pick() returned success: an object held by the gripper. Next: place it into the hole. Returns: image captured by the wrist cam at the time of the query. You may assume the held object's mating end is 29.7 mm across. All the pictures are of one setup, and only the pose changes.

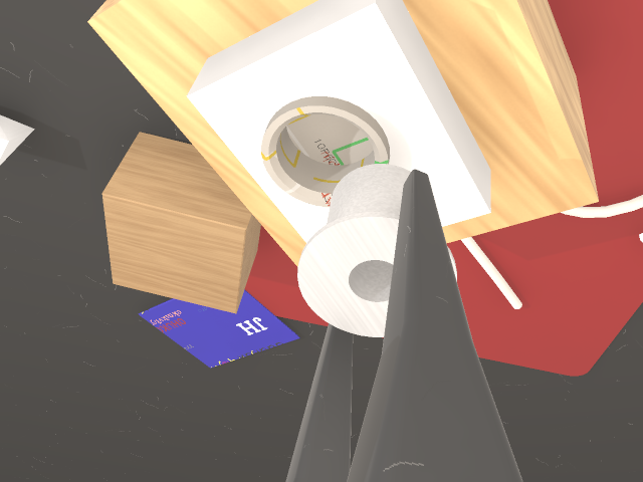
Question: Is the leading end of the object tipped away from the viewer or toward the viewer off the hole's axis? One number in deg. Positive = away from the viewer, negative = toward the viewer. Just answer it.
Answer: 9
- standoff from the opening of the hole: 15 mm

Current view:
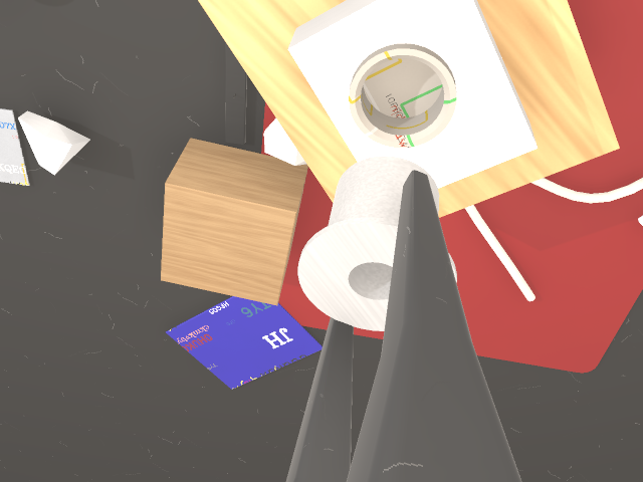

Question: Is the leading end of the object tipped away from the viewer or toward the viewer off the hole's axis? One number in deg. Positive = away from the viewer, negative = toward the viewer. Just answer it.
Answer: -7
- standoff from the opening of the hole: 67 mm

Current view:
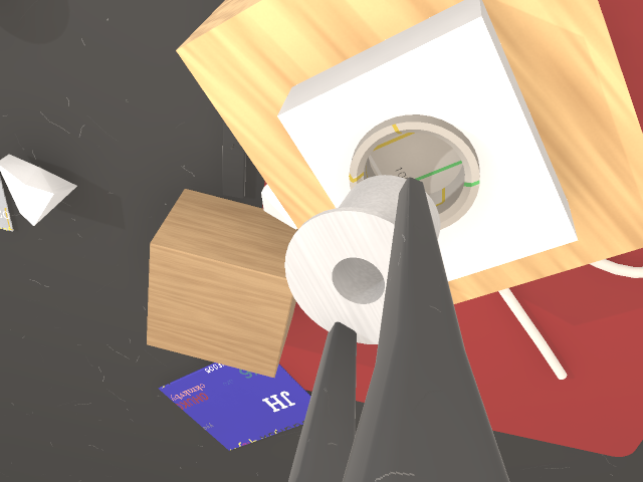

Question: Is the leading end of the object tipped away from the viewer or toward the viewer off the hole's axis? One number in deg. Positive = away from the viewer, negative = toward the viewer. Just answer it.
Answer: 5
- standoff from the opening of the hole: 15 mm

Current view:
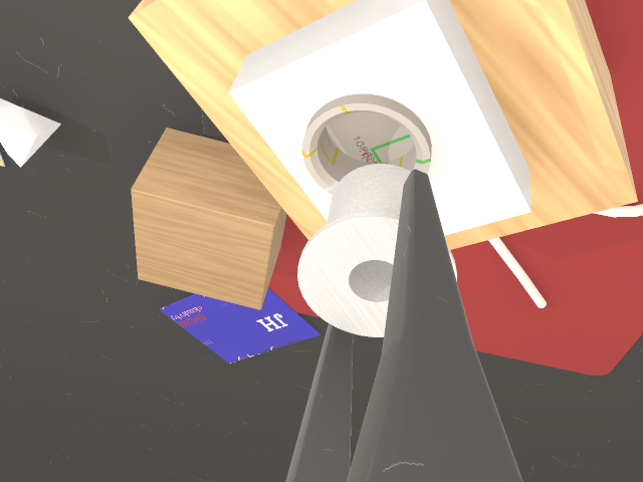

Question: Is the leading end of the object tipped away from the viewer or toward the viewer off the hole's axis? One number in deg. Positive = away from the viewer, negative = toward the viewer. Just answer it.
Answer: 9
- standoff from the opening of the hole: 17 mm
